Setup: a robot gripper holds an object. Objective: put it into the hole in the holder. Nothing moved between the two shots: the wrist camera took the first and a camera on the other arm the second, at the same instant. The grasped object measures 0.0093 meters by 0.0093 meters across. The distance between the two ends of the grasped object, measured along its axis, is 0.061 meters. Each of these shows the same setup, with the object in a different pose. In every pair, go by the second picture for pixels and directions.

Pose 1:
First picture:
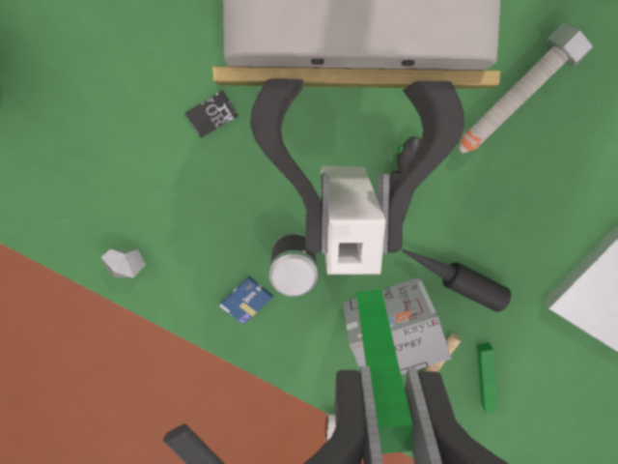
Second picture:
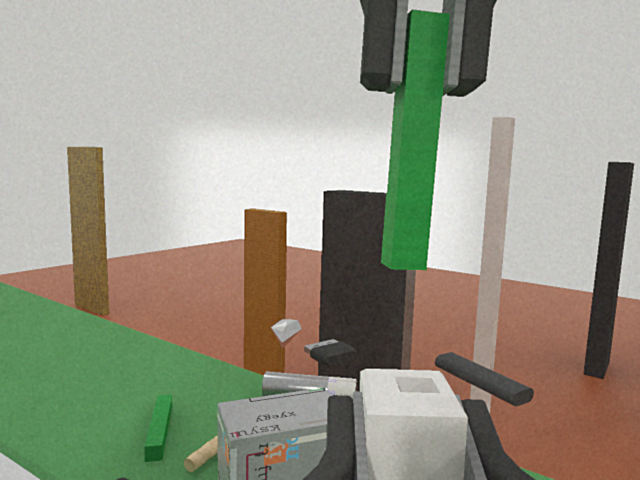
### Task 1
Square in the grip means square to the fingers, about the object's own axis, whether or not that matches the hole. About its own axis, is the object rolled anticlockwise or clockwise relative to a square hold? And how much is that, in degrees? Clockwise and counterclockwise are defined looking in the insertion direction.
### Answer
Anticlockwise, 9°
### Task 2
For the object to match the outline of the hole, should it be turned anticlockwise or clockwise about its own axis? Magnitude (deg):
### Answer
Clockwise, 9°
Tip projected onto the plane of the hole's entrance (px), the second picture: (398, 378)

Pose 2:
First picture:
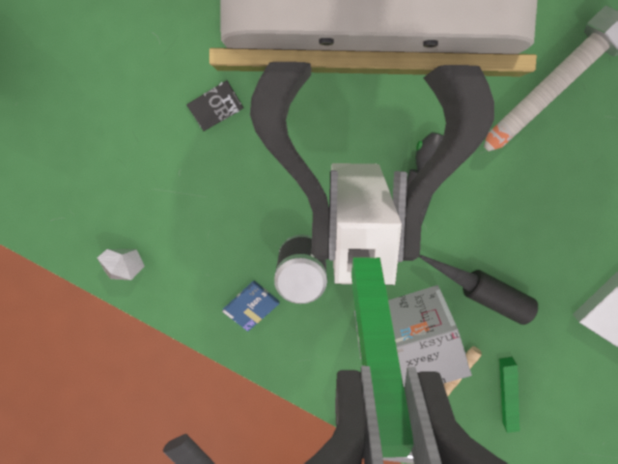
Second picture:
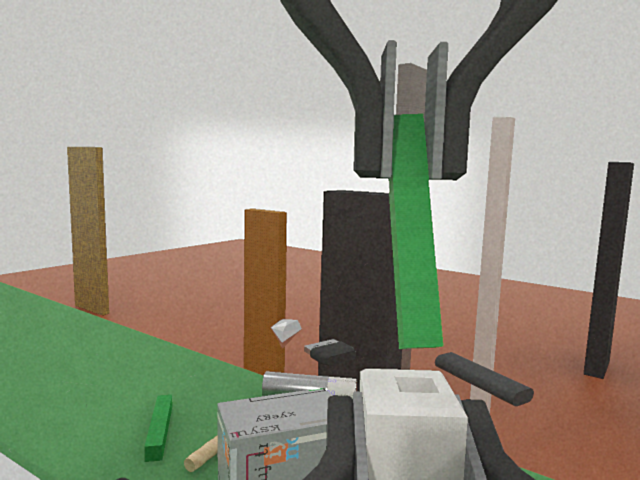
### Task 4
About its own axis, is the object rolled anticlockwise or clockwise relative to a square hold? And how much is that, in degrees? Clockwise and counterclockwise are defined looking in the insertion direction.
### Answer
Clockwise, 1°
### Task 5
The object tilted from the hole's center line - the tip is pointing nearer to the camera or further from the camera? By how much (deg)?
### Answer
Nearer, 20°
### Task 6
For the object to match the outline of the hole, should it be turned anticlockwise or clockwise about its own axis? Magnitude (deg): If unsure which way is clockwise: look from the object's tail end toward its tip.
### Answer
0°
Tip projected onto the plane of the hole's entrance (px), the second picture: (418, 391)
